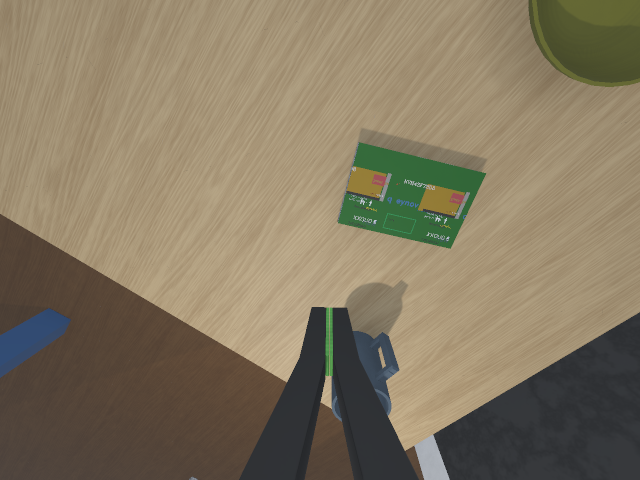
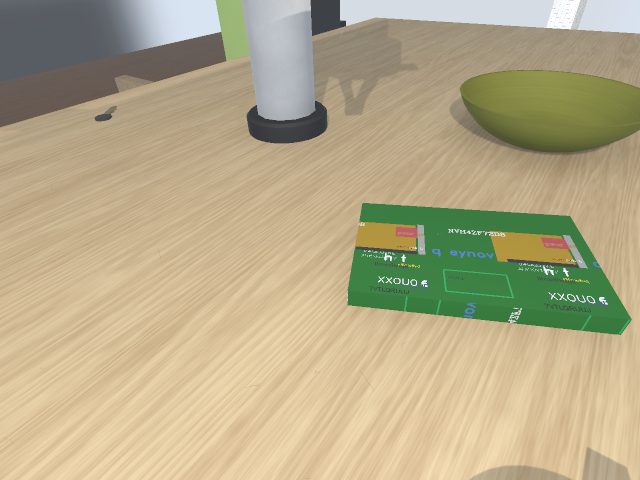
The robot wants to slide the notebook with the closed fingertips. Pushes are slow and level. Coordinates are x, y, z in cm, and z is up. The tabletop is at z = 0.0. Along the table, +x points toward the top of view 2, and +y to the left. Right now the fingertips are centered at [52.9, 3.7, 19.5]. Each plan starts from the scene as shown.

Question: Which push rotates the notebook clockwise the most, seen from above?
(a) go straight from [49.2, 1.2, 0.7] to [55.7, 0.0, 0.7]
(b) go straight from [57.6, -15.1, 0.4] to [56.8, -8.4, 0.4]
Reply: (a)

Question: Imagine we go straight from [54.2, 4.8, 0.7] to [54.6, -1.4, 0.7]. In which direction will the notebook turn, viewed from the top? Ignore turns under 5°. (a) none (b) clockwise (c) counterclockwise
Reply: a

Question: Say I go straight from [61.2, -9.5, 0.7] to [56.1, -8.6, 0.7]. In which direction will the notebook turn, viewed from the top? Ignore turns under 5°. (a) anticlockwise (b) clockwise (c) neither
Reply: b

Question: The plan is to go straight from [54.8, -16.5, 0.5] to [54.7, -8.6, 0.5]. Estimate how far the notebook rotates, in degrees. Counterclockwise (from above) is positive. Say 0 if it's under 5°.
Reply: 0

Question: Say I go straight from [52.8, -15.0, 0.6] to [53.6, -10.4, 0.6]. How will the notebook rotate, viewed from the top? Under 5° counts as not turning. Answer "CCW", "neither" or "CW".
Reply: neither

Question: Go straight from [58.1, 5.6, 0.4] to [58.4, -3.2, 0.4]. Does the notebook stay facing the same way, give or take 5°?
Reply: No

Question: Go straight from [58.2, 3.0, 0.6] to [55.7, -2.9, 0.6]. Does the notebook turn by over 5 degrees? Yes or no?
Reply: No
